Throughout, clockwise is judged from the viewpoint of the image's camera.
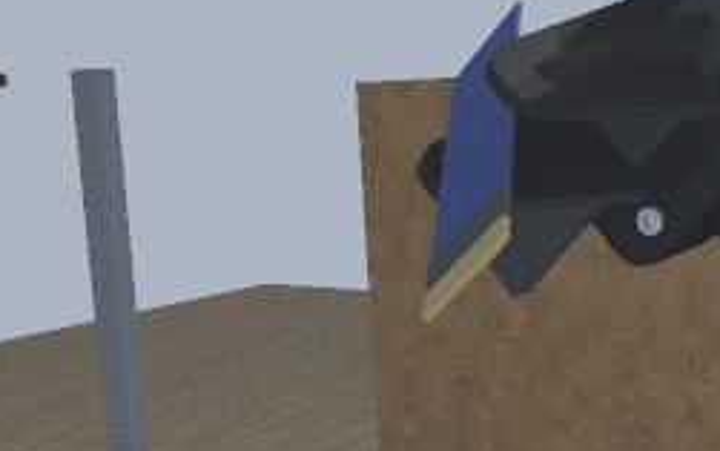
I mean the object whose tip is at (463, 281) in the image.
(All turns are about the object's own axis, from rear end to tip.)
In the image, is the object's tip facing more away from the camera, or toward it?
Toward

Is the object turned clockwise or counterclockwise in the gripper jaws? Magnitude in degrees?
4° clockwise
